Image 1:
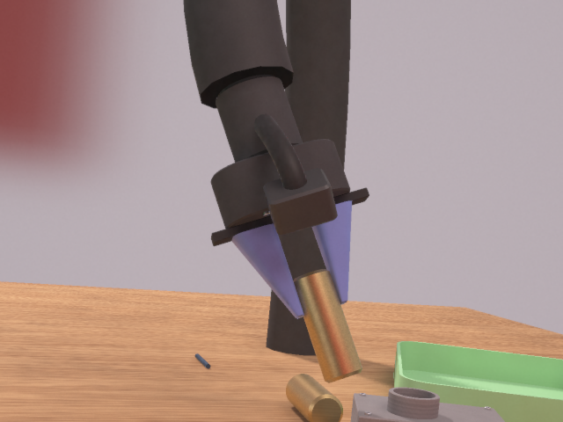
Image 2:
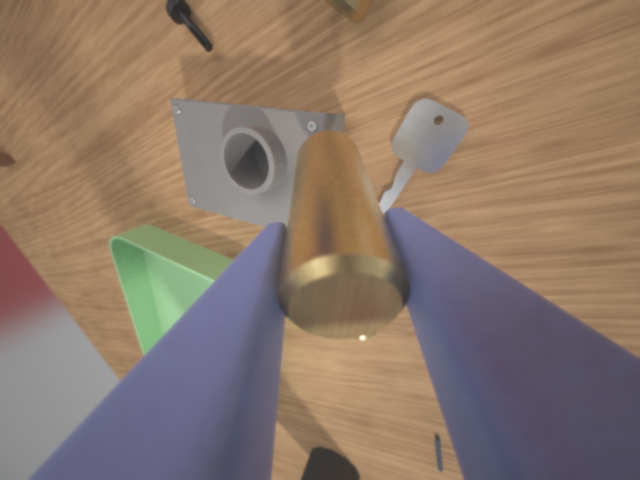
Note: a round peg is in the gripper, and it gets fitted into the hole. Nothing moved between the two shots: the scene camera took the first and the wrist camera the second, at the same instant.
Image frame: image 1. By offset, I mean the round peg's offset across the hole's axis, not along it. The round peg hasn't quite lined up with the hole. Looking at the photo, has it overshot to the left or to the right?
It has overshot to the left.
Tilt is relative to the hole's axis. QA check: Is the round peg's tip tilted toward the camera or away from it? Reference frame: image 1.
The tip is tilted 10° toward the camera.
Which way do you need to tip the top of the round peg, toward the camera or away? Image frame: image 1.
toward
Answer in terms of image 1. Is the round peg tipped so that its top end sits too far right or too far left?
left
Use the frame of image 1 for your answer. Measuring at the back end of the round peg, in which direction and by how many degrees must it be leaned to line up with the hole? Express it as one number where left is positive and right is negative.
-26°
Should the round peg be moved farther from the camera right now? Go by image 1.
Yes
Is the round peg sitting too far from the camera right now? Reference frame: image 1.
No
